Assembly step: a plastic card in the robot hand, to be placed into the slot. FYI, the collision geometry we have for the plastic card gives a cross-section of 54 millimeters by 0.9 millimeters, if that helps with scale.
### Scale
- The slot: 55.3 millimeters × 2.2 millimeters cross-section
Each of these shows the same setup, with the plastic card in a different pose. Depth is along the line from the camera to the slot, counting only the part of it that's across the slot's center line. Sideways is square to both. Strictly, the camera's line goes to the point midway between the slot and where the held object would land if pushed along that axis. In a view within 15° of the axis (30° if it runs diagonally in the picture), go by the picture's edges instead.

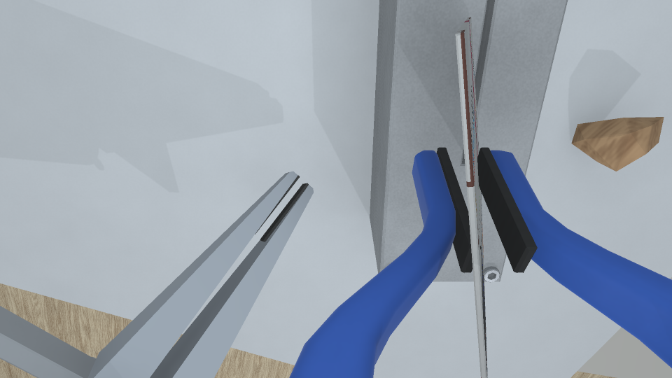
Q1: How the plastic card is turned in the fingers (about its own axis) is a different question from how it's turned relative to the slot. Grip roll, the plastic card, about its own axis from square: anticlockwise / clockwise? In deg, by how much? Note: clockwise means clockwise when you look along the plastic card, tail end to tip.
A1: 12 degrees anticlockwise

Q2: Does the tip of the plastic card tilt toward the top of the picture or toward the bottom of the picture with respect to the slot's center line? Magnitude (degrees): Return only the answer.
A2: 1 degree down

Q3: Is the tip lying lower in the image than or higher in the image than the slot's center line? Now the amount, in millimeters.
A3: 6 mm lower

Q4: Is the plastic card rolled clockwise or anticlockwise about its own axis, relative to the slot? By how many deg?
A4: 12 degrees anticlockwise
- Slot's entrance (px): (478, 85)
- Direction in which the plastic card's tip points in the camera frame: [0.31, -0.40, 0.86]

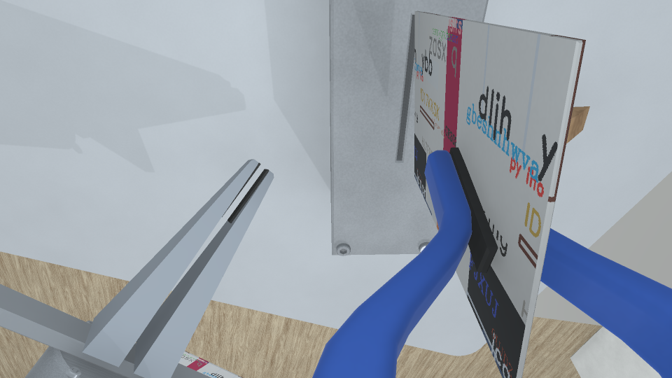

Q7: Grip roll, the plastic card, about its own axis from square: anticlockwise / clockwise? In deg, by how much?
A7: 5 degrees anticlockwise

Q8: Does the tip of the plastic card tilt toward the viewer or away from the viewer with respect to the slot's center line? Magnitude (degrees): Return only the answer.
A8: 8 degrees away

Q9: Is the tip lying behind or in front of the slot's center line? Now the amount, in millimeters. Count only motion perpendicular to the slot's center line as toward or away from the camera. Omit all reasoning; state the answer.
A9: 4 mm in front

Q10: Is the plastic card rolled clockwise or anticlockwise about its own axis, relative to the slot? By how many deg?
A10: 5 degrees anticlockwise
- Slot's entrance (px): (406, 96)
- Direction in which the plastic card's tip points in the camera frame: [0.00, -0.45, 0.89]

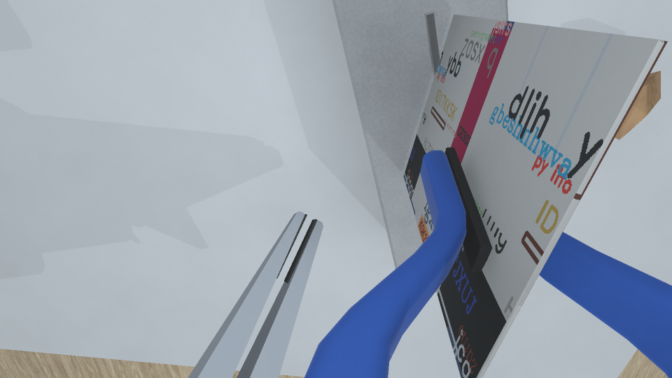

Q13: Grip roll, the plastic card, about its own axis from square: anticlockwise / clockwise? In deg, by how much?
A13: 12 degrees clockwise

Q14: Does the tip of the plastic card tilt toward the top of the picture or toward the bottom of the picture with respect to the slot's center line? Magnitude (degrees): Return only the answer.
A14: 1 degree down

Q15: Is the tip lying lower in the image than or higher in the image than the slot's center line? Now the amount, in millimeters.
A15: 0 mm

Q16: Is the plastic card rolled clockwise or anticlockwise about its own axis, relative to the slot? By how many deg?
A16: 26 degrees clockwise
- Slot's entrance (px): (442, 102)
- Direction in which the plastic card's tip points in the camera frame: [0.04, -0.44, 0.90]

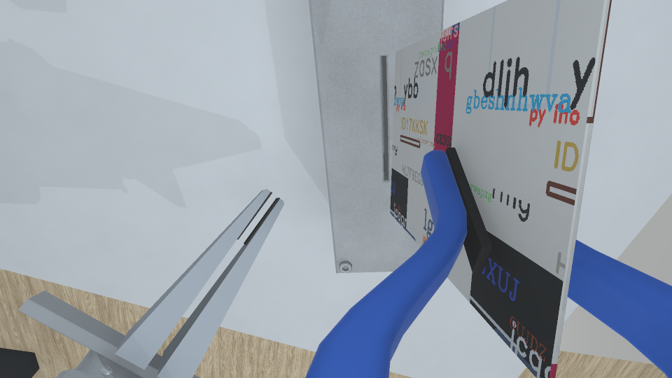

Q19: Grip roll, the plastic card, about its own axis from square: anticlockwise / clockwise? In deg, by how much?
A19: 0 degrees

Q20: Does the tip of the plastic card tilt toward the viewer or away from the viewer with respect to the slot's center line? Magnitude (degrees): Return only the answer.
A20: 11 degrees away

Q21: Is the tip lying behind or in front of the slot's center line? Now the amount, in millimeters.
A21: 7 mm in front

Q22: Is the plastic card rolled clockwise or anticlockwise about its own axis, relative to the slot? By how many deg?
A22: 5 degrees clockwise
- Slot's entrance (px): (385, 123)
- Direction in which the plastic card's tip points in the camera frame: [-0.12, -0.22, 0.97]

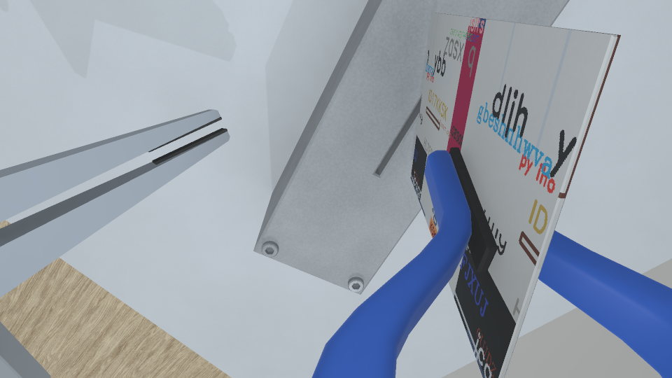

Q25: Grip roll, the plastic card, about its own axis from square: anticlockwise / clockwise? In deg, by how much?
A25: 2 degrees clockwise

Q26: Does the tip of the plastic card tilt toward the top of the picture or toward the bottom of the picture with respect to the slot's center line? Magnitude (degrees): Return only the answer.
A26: 1 degree down

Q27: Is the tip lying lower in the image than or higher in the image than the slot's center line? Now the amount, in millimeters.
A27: 3 mm higher

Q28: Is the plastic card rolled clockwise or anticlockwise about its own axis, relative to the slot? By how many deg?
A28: 25 degrees anticlockwise
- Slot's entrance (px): (418, 109)
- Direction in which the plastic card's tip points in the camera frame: [0.03, -0.44, 0.90]

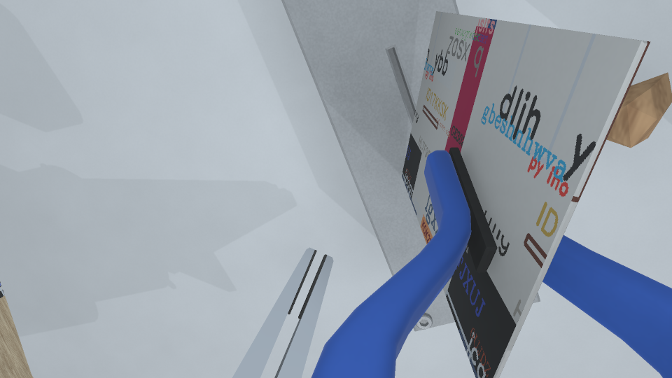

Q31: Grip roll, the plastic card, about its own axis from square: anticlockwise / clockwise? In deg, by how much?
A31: 7 degrees clockwise

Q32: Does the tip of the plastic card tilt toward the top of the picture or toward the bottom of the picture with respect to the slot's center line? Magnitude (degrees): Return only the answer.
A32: 7 degrees up

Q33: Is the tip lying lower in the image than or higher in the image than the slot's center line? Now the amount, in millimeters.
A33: 9 mm higher

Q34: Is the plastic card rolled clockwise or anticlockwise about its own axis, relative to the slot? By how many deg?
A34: 29 degrees clockwise
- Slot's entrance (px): (417, 127)
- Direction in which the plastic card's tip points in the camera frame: [0.00, -0.45, 0.89]

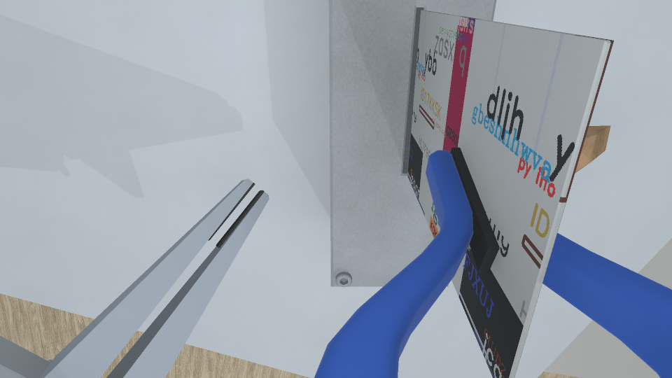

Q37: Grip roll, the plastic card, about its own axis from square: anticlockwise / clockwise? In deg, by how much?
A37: 1 degree anticlockwise

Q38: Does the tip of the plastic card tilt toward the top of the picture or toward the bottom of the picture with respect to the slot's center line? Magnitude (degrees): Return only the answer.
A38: 0 degrees

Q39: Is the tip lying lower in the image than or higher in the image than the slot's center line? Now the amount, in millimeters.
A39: 0 mm

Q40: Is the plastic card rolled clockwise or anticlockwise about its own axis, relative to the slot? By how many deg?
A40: 1 degree anticlockwise
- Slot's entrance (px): (412, 98)
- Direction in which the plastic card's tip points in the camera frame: [-0.01, -0.45, 0.89]

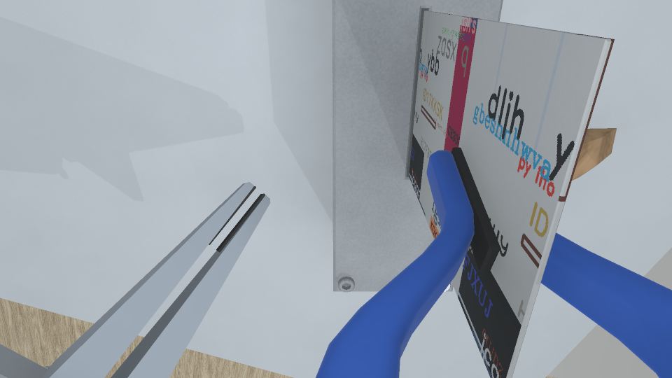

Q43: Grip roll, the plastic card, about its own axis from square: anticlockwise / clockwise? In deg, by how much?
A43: 0 degrees

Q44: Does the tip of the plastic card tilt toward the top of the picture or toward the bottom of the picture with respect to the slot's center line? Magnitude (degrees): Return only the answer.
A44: 0 degrees

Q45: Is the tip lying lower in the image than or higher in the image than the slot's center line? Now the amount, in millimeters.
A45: 0 mm

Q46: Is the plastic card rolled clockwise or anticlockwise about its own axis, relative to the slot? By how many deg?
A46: 0 degrees
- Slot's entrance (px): (416, 101)
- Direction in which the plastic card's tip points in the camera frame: [0.00, -0.45, 0.89]
